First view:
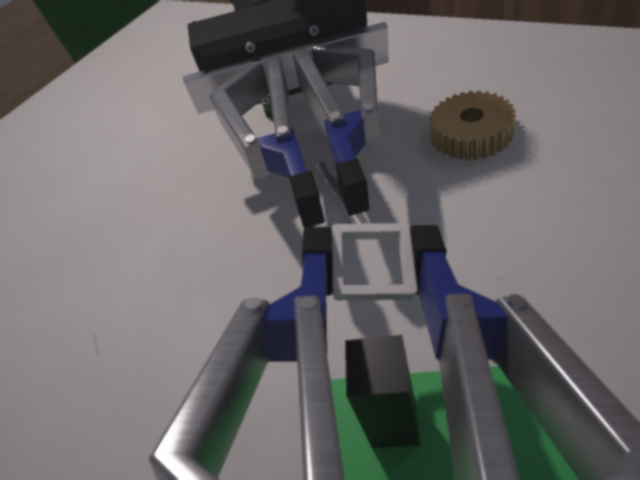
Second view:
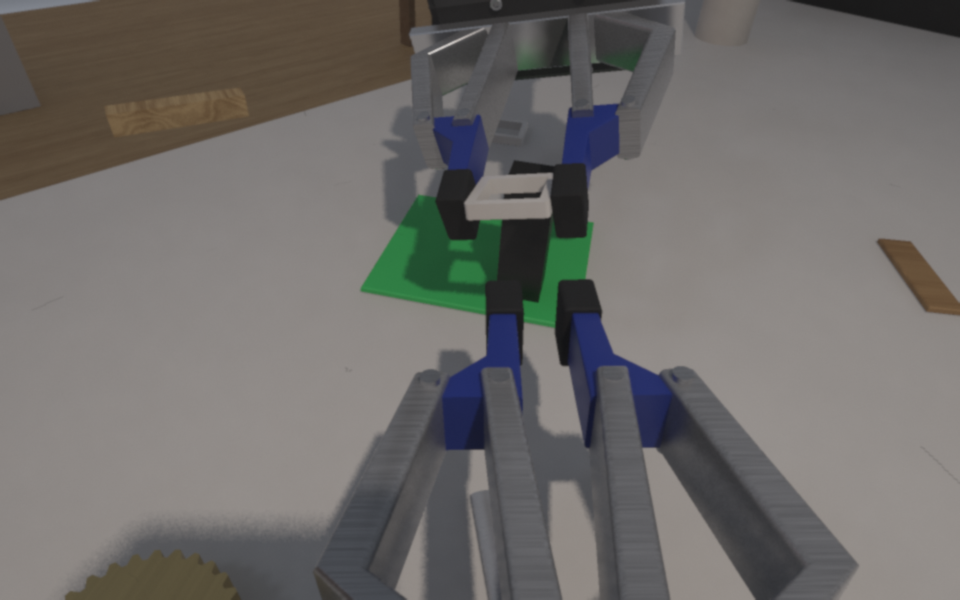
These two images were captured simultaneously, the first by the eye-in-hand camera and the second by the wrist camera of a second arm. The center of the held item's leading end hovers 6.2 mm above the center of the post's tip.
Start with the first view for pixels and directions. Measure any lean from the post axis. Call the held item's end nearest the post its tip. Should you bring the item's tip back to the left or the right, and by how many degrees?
The right, 10°
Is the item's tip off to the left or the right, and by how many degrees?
The left, 10°
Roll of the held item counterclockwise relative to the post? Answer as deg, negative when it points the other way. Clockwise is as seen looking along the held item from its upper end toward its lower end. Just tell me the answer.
0
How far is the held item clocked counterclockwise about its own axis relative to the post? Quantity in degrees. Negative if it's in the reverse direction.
0
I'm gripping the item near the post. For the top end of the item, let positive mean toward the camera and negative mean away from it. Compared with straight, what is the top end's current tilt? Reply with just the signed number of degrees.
10
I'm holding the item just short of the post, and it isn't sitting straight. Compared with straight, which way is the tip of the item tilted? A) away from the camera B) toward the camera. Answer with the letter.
A
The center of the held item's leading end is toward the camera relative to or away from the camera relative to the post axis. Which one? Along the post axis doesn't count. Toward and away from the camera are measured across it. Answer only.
Away
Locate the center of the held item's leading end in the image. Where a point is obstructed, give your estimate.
(371, 264)
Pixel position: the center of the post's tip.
(374, 364)
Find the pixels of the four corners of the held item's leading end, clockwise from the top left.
(331, 232), (406, 231), (414, 300), (333, 301)
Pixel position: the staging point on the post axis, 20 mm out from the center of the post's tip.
(365, 333)
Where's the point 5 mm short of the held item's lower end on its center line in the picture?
(372, 257)
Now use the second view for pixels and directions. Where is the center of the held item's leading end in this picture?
(514, 203)
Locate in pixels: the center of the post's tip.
(533, 174)
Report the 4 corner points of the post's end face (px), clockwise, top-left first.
(514, 160), (561, 166), (555, 190), (504, 182)
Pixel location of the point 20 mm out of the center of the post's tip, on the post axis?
(539, 123)
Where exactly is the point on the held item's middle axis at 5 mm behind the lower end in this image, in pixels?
(513, 189)
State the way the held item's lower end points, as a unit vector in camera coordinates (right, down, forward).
[0.13, 0.87, 0.48]
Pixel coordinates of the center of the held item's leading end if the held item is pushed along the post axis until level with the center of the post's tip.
(513, 219)
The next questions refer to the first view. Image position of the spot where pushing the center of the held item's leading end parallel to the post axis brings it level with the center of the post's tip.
(373, 275)
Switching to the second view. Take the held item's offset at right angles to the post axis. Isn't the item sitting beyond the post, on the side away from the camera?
No
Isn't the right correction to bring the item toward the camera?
No
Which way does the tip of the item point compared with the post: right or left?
Right
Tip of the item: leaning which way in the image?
Right
